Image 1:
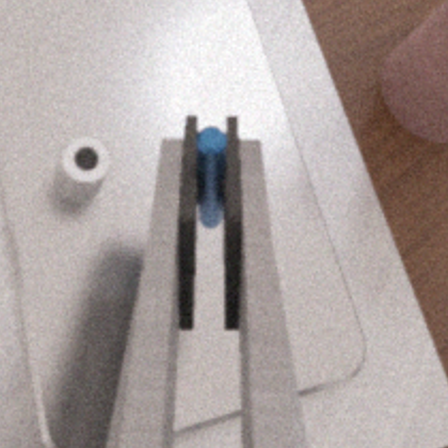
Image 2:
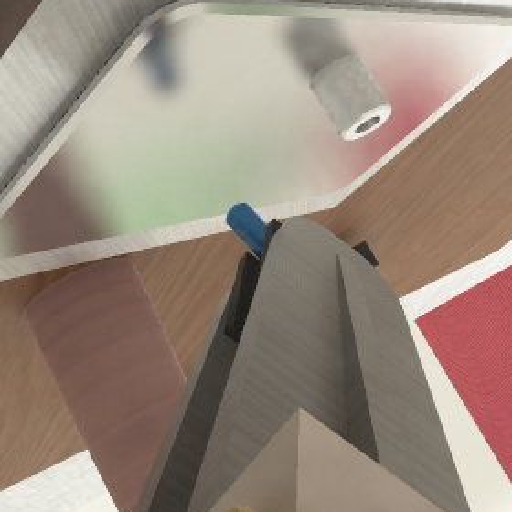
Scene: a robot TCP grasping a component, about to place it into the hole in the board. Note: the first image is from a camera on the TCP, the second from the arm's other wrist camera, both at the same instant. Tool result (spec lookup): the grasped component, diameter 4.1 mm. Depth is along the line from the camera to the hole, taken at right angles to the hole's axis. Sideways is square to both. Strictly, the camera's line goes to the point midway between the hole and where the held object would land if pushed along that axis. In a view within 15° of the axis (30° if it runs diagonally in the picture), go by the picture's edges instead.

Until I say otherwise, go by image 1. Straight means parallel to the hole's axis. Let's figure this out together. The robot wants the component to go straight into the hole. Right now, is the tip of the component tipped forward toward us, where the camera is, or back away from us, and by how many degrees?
Back away from us, 8.7 degrees.
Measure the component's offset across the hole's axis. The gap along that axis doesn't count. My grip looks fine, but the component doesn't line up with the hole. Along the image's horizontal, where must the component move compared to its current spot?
To the left of it.
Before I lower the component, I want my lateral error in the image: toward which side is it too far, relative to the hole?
The right.
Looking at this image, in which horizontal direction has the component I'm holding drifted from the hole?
To the right.
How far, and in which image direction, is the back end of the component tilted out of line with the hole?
12.5° to the left
